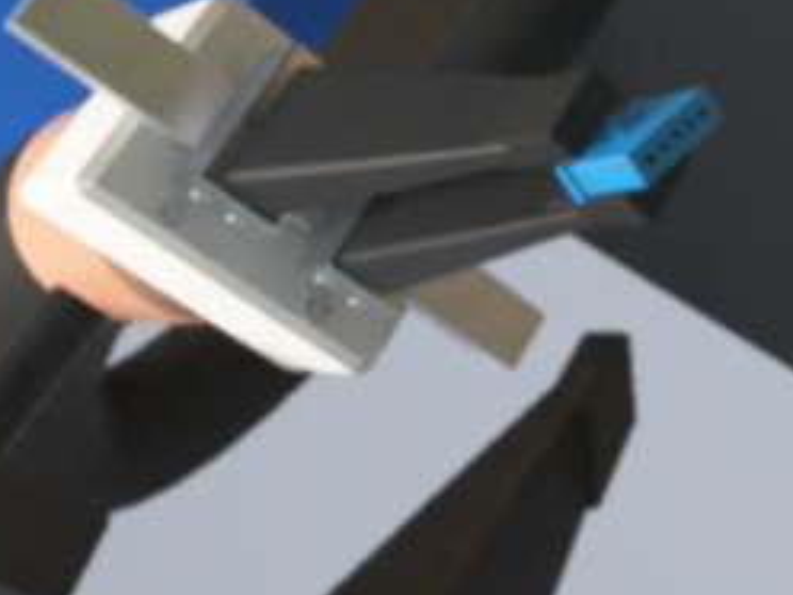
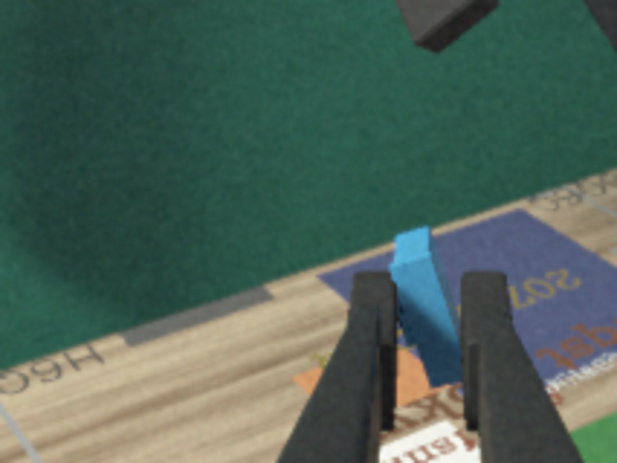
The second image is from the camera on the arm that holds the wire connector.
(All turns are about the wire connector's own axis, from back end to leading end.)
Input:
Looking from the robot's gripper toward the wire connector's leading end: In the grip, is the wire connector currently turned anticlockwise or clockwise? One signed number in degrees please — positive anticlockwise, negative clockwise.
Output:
18
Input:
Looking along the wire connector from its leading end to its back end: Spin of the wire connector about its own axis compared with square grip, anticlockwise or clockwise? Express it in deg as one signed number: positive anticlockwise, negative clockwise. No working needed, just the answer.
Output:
-18
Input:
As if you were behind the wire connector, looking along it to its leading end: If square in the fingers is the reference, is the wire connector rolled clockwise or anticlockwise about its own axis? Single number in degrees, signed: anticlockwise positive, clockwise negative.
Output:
18
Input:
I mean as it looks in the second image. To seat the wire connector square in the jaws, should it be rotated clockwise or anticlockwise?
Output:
clockwise
